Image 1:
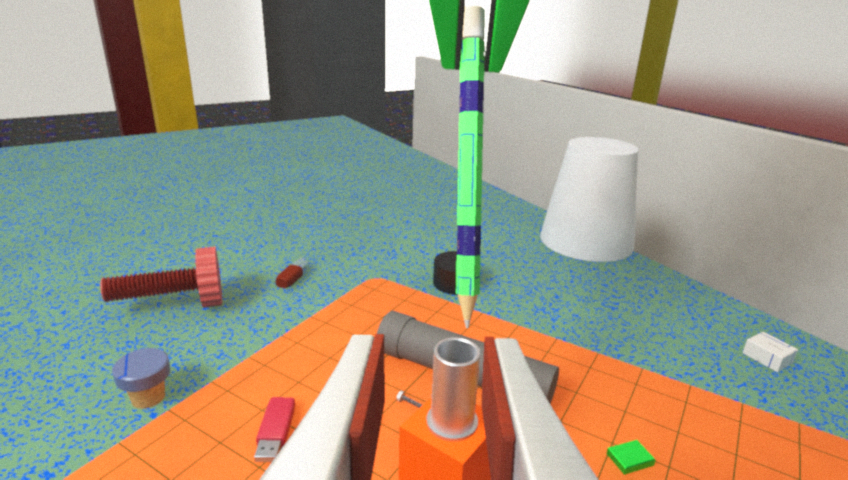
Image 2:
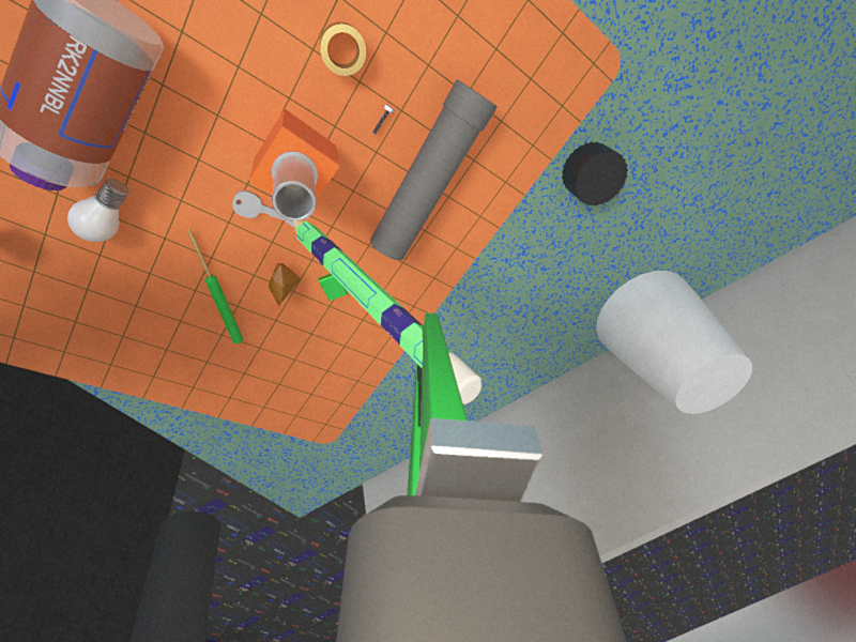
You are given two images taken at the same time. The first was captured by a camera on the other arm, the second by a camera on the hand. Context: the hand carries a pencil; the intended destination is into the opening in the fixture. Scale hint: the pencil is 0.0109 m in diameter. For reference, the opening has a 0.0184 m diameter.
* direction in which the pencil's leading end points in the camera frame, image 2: [-0.55, -0.50, 0.66]
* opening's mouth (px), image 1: (457, 350)
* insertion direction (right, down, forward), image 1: [-0.03, 0.91, 0.42]
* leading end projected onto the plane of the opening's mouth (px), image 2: (294, 209)
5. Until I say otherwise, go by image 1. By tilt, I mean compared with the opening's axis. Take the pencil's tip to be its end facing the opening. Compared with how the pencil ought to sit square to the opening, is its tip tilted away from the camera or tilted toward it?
Toward it
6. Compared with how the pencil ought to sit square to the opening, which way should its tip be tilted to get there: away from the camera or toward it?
Away from the camera
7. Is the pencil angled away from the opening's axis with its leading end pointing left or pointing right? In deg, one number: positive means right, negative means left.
+3
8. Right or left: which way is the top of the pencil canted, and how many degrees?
Left, 3 degrees
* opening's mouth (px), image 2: (294, 202)
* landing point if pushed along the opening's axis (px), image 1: (465, 351)
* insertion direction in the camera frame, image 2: [-0.21, -0.59, 0.78]
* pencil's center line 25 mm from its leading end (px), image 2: (313, 239)
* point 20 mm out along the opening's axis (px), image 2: (293, 218)
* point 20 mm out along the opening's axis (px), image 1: (459, 314)
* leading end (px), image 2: (293, 219)
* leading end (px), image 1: (467, 327)
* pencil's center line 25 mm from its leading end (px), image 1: (468, 274)
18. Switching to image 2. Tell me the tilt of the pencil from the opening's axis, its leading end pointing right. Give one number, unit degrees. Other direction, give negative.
-21
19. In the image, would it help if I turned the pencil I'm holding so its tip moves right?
Yes
